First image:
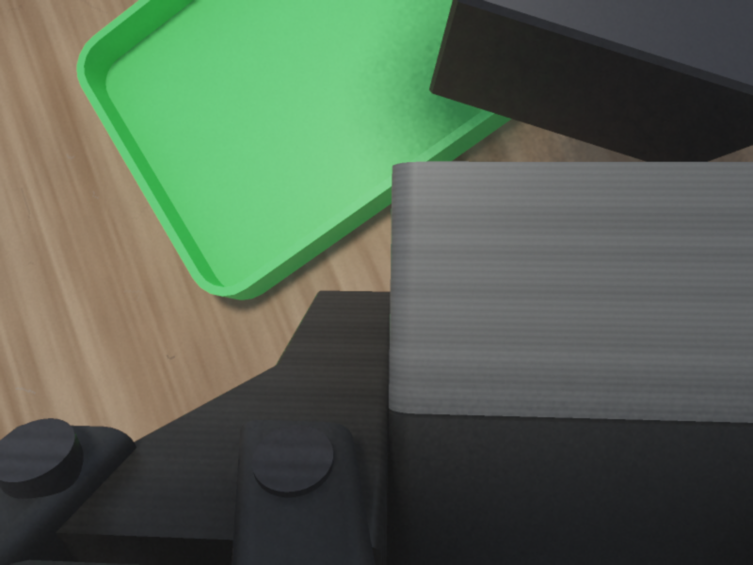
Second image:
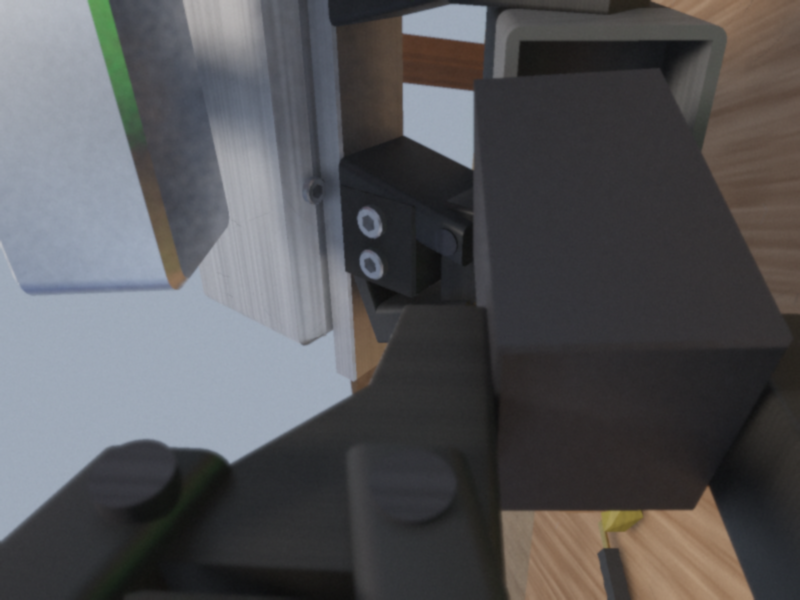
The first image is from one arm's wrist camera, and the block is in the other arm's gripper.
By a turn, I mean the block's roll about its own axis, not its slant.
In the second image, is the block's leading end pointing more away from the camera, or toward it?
Away
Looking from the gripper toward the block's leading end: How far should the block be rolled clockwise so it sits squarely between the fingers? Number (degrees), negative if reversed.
3.0
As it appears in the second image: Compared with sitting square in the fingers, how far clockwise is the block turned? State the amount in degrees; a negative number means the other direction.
-3.0
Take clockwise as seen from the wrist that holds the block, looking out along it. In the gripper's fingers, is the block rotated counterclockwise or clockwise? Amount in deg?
Counterclockwise, 3.0°
